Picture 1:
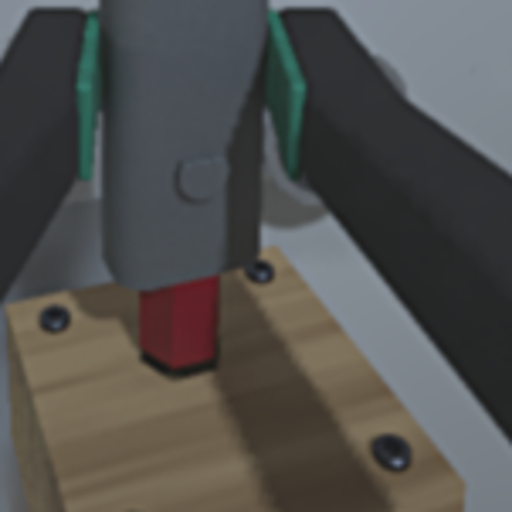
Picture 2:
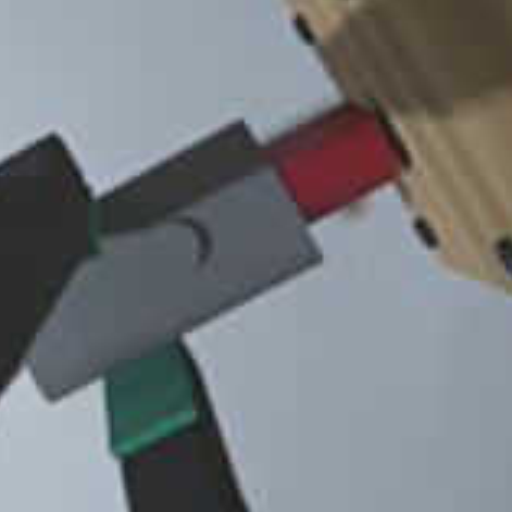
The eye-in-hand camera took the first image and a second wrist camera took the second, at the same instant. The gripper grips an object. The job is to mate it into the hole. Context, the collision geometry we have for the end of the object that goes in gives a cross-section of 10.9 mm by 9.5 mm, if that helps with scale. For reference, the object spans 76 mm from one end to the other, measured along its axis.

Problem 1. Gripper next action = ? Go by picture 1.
It's lined up and straight, so guide it straight in.
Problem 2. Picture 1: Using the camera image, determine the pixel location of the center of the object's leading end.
(180, 338)
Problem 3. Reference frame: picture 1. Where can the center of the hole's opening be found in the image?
(180, 347)
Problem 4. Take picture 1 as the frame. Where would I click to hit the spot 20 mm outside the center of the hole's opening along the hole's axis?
(181, 205)
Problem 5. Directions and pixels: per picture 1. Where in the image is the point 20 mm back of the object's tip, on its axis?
(181, 195)
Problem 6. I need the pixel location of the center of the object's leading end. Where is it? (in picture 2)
(376, 137)
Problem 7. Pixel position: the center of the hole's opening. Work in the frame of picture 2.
(386, 131)
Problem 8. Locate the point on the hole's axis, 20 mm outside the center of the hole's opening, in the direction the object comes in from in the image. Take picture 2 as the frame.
(235, 212)
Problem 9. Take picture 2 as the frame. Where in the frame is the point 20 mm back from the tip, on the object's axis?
(224, 218)
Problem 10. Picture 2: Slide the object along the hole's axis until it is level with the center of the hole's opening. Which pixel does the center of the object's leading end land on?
(386, 131)
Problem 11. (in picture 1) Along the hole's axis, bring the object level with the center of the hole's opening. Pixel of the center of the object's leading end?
(179, 347)
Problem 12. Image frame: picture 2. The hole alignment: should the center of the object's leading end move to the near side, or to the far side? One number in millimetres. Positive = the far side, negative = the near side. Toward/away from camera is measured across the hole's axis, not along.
+0.1
